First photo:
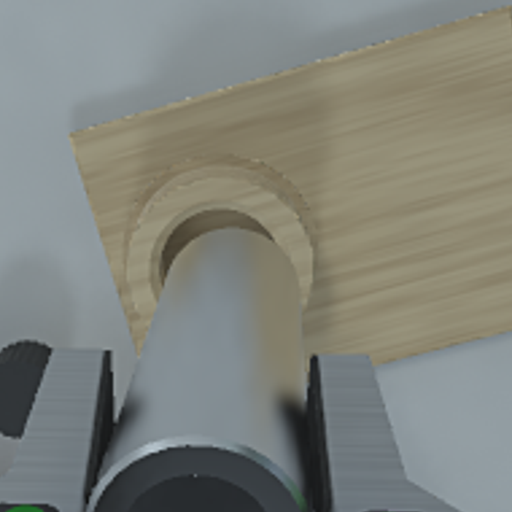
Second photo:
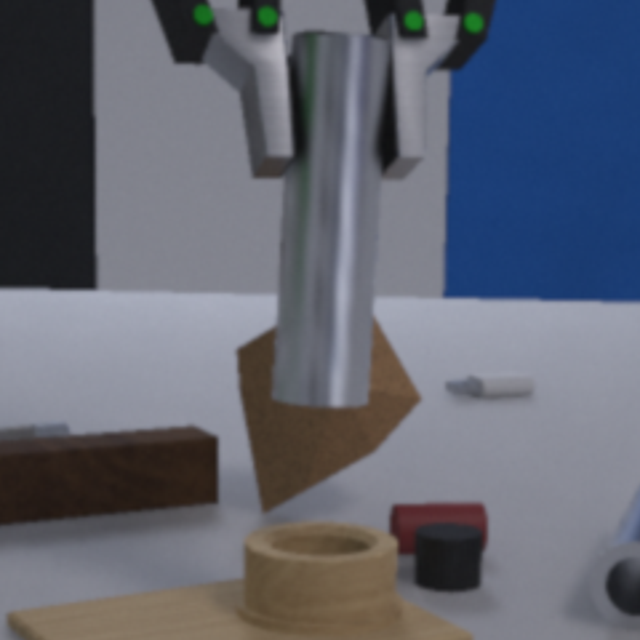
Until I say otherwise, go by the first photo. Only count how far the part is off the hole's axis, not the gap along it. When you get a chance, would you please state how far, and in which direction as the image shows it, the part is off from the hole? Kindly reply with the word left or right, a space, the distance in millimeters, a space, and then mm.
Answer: right 2 mm

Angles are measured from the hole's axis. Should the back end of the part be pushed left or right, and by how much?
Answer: Right, 3°

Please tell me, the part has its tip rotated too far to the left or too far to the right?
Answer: Too far to the right.

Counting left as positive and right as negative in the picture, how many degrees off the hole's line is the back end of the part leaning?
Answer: 3°

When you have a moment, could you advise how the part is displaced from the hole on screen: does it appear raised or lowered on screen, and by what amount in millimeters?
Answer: Raised, 5 mm

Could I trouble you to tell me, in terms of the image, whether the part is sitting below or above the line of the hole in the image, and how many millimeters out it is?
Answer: Above, 5 mm
